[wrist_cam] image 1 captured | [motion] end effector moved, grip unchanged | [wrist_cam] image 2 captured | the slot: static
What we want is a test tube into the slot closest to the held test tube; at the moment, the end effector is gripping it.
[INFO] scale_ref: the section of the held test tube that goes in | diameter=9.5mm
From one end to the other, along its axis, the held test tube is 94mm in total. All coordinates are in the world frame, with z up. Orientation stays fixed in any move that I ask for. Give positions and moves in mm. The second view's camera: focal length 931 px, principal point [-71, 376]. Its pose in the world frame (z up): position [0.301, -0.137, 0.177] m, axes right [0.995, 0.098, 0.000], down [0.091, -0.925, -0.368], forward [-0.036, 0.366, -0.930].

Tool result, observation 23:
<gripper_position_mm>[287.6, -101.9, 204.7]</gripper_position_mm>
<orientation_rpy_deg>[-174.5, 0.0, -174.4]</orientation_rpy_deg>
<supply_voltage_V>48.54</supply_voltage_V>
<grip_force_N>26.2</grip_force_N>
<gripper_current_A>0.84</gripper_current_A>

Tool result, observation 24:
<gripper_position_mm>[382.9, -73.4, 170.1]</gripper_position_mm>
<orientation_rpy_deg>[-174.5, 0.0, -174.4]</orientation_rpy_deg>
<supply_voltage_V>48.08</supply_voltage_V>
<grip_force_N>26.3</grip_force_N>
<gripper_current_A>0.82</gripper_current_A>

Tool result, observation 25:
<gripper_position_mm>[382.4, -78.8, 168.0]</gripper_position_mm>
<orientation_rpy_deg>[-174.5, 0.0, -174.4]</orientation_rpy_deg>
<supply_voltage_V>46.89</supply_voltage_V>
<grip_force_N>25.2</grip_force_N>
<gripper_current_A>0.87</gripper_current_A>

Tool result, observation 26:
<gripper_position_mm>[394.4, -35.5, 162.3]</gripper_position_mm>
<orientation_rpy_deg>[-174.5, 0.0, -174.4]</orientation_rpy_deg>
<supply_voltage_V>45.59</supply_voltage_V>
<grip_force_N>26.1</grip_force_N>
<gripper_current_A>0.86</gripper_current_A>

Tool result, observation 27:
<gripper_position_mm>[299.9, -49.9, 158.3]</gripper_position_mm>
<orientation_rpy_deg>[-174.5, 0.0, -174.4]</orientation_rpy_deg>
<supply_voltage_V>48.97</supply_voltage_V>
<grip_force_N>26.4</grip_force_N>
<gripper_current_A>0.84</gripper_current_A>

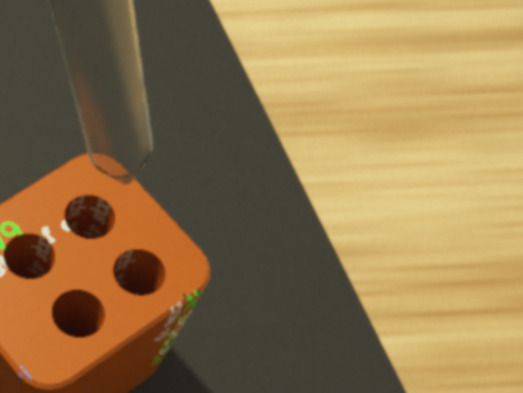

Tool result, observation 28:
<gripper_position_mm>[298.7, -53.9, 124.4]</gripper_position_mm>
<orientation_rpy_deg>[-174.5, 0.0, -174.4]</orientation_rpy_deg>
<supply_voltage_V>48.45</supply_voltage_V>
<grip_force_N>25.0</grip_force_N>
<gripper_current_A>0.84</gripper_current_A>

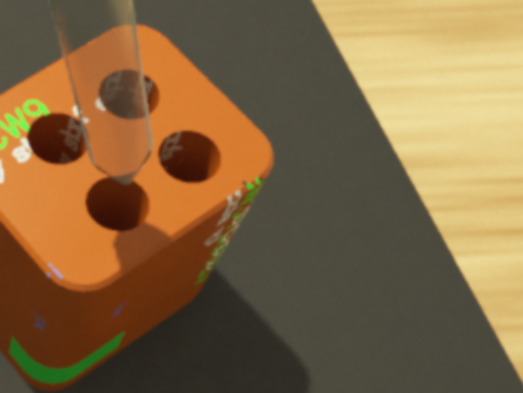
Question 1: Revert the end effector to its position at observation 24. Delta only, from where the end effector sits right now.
[84.2, -19.5, 45.7]
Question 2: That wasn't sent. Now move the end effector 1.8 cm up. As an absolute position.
[298.7, -53.9, 142.4]
